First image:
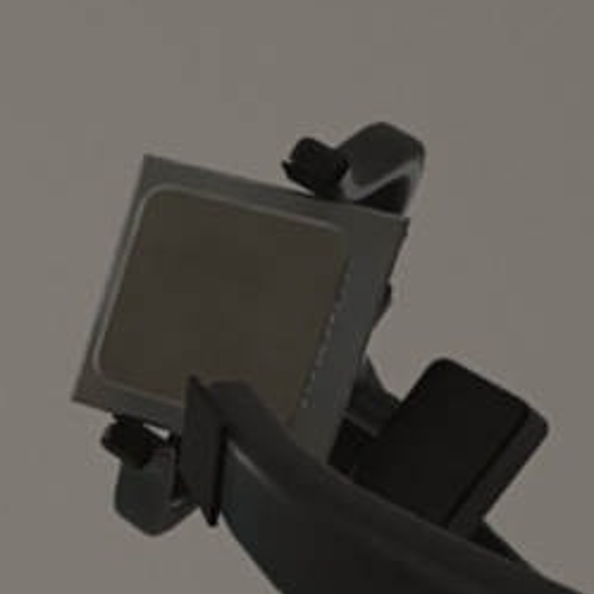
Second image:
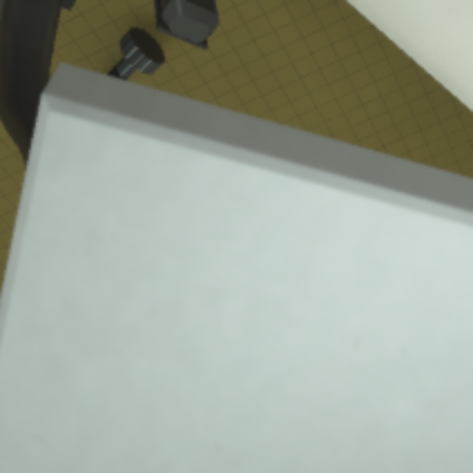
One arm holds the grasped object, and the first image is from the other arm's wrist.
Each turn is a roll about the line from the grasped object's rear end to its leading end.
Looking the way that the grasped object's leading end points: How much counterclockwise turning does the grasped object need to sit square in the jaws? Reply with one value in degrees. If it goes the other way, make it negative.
16
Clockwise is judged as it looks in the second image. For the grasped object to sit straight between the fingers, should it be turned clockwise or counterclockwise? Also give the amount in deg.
Counterclockwise, 16°
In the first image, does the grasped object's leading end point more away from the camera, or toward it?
Toward
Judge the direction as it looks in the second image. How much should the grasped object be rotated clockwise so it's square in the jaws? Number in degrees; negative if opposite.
-16
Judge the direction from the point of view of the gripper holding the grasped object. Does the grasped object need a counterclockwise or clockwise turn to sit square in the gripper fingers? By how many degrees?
Counterclockwise, 16°
